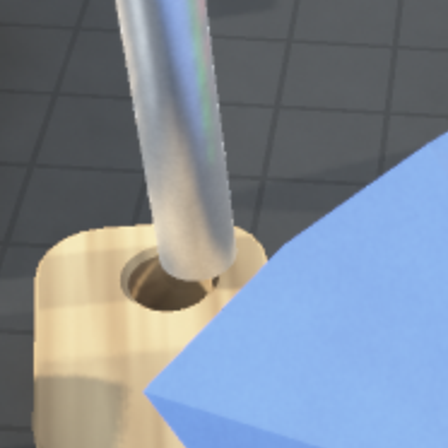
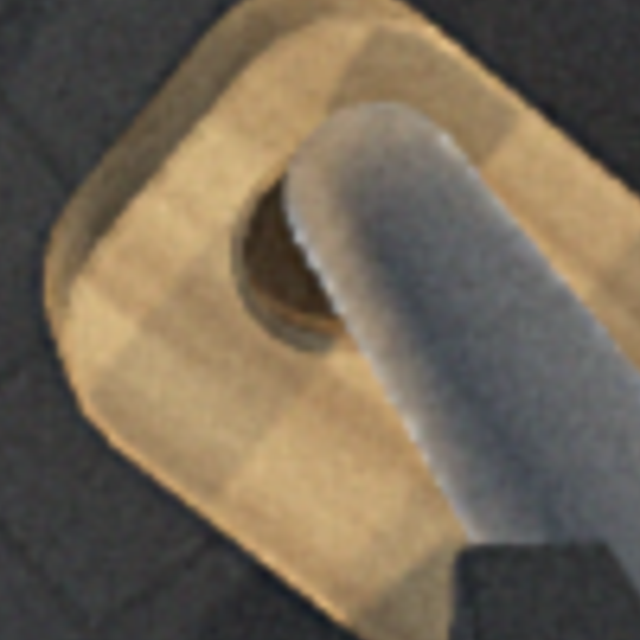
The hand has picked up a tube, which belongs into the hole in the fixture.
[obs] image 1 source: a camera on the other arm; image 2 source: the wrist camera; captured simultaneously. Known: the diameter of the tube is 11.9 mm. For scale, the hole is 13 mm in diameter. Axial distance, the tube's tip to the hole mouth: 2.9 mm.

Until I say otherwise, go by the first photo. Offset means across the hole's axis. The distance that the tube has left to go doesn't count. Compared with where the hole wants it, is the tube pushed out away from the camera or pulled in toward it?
Pushed out
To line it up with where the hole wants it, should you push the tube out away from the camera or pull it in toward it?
Pull in
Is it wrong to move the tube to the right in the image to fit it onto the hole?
Yes
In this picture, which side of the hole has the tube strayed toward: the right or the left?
It has strayed toward the right.
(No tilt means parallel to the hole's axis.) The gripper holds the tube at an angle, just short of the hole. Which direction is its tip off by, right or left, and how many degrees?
Right, 2 degrees
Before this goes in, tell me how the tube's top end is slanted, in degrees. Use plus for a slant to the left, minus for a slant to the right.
+2°
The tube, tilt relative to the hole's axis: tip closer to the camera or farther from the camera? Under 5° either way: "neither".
neither
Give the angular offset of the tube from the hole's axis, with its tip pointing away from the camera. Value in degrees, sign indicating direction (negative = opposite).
+2
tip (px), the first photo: (198, 253)
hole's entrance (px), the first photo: (169, 277)
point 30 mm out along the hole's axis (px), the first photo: (153, 126)
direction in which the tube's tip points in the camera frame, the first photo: [-0.03, 0.69, 0.72]
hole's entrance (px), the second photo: (339, 248)
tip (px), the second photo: (372, 188)
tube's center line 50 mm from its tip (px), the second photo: (538, 430)
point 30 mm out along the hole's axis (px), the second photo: (423, 360)
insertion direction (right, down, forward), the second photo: [-0.01, -0.35, 0.94]
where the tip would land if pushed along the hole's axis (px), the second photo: (365, 180)
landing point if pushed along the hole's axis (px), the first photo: (199, 266)
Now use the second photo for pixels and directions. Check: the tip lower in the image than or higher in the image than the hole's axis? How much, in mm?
higher, 4.8 mm
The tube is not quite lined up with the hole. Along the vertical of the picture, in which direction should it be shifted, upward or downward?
Downward
